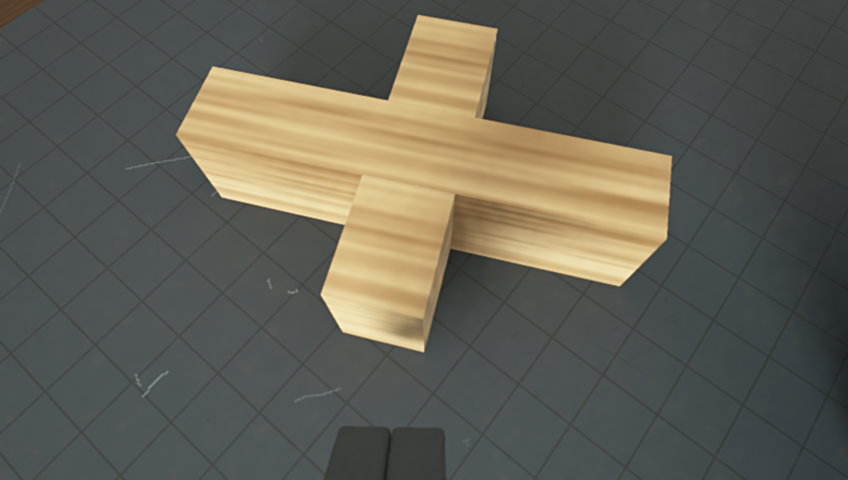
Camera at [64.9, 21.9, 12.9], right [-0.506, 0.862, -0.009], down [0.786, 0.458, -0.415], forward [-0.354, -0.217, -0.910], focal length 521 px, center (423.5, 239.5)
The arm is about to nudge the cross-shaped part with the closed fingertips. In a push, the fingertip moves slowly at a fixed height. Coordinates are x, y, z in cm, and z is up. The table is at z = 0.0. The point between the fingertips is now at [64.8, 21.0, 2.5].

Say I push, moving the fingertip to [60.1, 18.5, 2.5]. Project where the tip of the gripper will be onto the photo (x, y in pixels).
[408, 196]

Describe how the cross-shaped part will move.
It slides along with almost no turn.

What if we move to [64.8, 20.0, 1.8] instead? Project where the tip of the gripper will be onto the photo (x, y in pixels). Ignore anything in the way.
[351, 419]

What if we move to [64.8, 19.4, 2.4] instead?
[323, 401]

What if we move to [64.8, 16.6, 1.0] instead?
[233, 345]
